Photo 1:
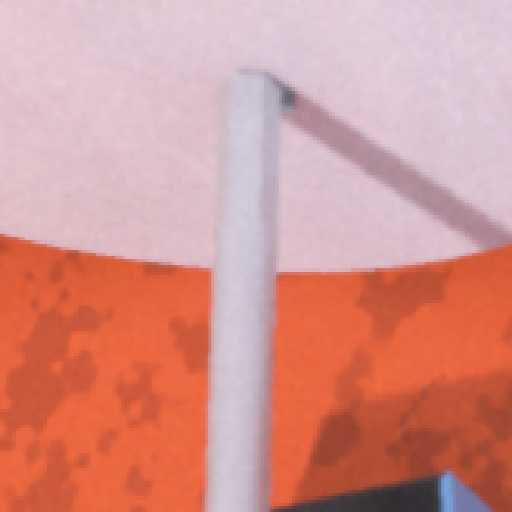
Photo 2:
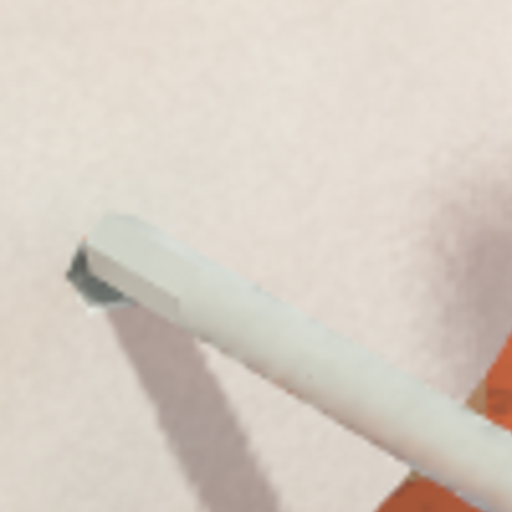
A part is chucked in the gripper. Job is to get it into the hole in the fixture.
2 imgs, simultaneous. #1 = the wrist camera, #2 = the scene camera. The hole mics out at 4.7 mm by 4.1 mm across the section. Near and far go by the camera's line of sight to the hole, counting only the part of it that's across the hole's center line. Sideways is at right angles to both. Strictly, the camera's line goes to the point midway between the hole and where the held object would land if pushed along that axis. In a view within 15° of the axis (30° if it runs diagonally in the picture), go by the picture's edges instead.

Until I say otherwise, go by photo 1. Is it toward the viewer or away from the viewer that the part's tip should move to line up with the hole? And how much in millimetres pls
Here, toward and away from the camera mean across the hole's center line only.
away, 1.6 mm
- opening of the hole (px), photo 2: (108, 271)
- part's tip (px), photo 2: (111, 243)
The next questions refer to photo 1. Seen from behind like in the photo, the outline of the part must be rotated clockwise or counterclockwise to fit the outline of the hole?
counterclockwise
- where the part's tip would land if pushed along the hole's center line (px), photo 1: (252, 79)
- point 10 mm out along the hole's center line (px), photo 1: (234, 240)
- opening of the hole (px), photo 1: (263, 94)
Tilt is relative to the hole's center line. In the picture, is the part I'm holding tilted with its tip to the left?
Yes
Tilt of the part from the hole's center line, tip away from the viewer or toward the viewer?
away
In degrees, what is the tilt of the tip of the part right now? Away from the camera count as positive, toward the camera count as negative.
+6°
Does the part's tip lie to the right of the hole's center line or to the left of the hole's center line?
left
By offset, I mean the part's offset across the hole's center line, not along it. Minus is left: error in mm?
-0.9 mm
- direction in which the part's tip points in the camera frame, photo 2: [-0.56, -0.27, 0.78]
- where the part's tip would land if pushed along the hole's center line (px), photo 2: (108, 240)
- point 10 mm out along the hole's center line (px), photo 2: (176, 338)
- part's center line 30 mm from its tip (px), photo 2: (423, 428)
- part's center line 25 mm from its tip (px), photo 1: (239, 459)
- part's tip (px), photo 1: (250, 85)
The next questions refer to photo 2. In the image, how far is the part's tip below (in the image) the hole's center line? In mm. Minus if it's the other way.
-1.2
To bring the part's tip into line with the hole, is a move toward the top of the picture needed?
no
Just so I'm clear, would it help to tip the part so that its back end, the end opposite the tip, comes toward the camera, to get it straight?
Yes
